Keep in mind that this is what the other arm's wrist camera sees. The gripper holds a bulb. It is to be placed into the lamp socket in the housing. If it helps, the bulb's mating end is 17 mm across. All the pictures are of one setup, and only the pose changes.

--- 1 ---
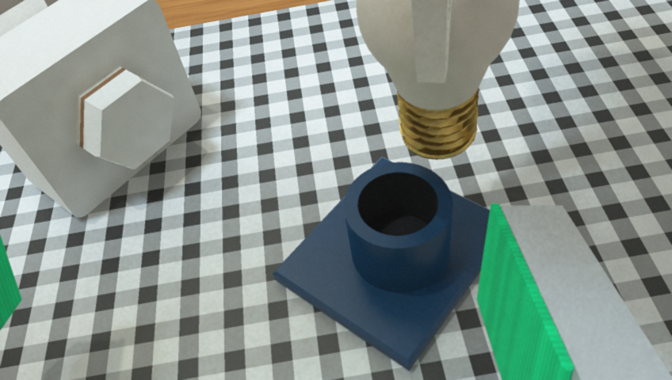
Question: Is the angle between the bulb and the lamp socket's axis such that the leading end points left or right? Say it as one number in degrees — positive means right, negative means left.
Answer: +1.7
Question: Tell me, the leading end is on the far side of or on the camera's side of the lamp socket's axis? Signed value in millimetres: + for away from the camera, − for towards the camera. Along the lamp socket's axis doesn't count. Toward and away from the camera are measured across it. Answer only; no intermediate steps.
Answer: +11.5
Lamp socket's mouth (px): (397, 202)
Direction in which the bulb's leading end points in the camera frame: [0.15, 0.55, 0.82]

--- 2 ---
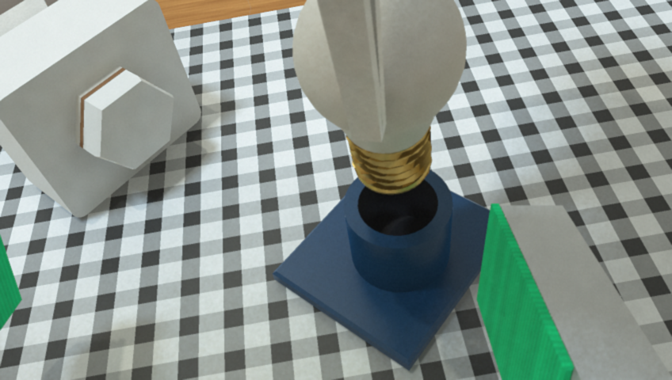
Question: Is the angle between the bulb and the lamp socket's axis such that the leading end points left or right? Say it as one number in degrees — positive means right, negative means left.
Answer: +1.7
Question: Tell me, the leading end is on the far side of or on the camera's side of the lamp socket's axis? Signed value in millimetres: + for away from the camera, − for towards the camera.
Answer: +1.9
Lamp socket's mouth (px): (397, 202)
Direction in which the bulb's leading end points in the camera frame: [0.14, 0.48, 0.87]

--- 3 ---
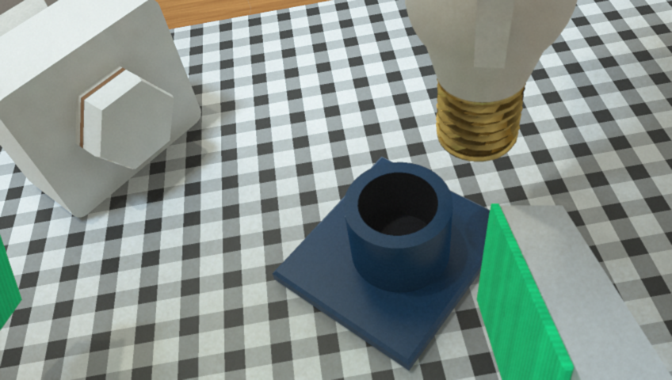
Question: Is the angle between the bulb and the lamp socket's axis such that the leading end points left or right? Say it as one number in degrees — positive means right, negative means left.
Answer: +0.3
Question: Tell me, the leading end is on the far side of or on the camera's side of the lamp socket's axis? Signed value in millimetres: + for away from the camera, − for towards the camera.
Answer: +7.1
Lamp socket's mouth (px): (397, 202)
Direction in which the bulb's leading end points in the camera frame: [0.12, 0.63, 0.77]

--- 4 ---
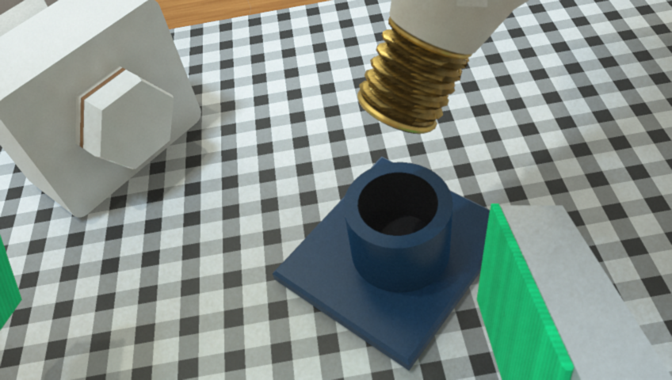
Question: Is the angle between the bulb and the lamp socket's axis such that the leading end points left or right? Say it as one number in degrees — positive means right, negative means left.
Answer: -26.1
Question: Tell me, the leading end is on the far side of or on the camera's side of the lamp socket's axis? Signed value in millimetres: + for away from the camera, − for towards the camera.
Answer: +1.6
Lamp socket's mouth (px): (397, 202)
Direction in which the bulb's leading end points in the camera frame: [-0.35, 0.79, 0.51]

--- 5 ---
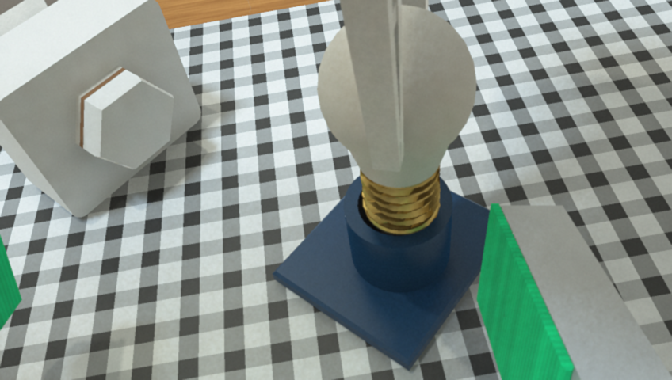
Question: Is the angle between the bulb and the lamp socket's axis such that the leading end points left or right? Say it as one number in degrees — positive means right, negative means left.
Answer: 0.0
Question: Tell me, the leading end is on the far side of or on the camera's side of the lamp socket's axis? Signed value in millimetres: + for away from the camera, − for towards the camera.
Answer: -1.9
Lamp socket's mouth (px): (397, 202)
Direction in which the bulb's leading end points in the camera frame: [0.11, 0.63, 0.77]

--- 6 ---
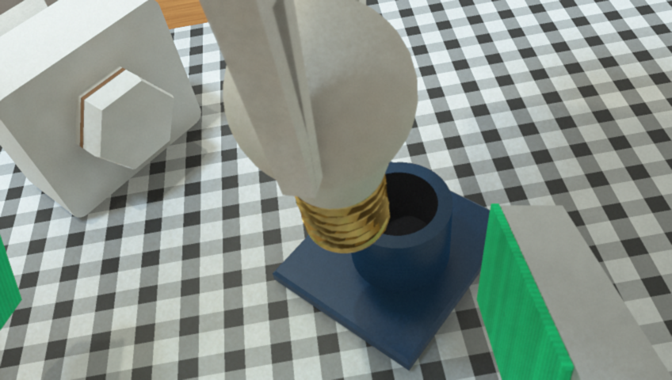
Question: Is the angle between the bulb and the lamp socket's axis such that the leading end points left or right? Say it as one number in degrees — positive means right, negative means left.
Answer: +0.7
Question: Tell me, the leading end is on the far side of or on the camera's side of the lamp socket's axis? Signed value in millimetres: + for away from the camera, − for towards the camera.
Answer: -13.8
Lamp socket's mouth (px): (397, 202)
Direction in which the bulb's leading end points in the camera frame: [0.12, 0.54, 0.83]

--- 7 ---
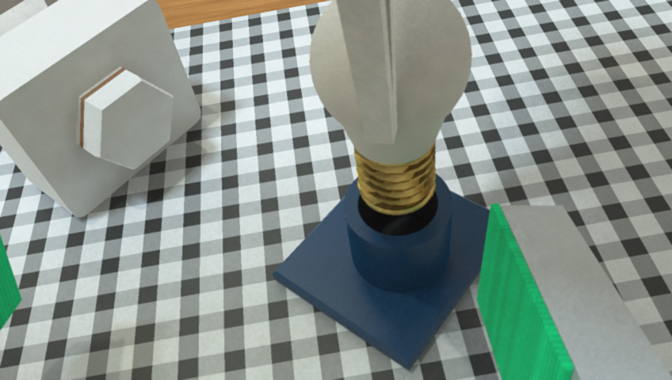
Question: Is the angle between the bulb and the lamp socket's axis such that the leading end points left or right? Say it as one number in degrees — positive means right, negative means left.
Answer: 0.0
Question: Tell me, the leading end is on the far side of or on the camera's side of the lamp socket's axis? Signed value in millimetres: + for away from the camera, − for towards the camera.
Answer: 0.0
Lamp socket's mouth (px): (397, 202)
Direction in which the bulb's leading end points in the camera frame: [0.11, 0.63, 0.77]

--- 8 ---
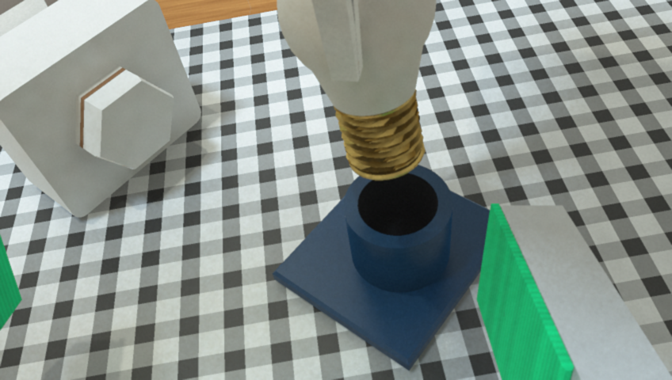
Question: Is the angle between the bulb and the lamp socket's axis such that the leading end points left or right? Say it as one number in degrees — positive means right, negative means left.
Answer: +5.7
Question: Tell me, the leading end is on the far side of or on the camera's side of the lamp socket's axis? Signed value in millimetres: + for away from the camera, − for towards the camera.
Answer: +3.5
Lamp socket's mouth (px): (397, 202)
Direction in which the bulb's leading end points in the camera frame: [0.21, 0.73, 0.65]
